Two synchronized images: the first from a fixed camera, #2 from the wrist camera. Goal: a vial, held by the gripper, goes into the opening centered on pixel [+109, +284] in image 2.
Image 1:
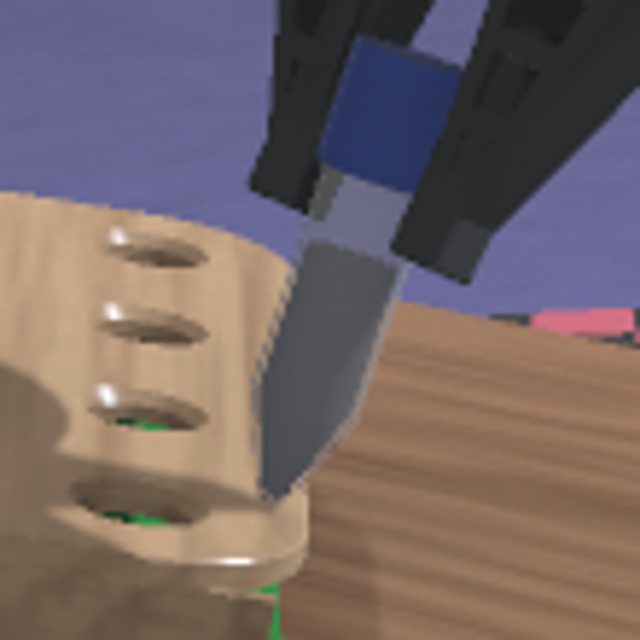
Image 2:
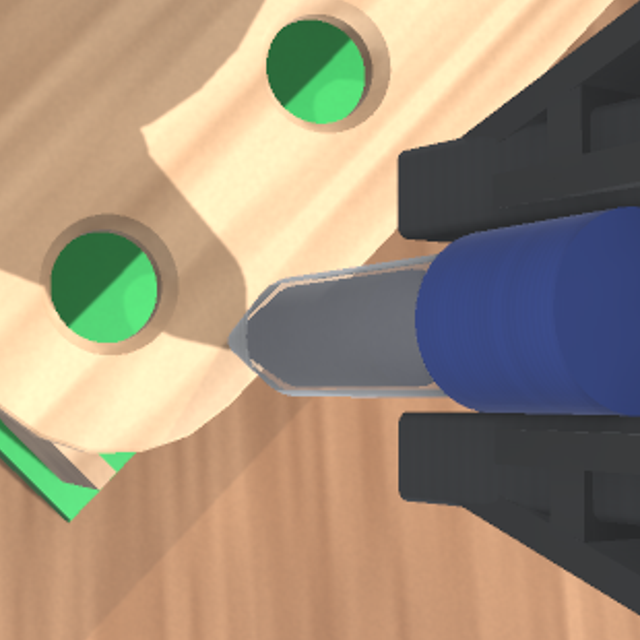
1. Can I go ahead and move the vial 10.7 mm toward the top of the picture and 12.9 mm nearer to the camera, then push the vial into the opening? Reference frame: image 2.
No. Tilt the vial's back end 5° toward the top of the picture and 10° nearer to the camera, pivoting on its tip. Then make that move, and push it straight in.
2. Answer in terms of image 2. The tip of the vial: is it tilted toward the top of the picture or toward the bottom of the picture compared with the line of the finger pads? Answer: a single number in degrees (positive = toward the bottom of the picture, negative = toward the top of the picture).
0
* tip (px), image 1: [270, 499]
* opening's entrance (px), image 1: [137, 502]
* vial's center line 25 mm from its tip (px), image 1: [338, 300]
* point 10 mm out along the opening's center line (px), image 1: [151, 421]
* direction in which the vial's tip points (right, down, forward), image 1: [-0.30, 0.94, 0.17]
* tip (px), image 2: [240, 340]
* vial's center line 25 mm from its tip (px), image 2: [377, 330]
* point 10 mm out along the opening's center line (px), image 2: [132, 274]
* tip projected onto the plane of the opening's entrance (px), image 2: [237, 341]
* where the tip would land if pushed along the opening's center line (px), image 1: [269, 507]
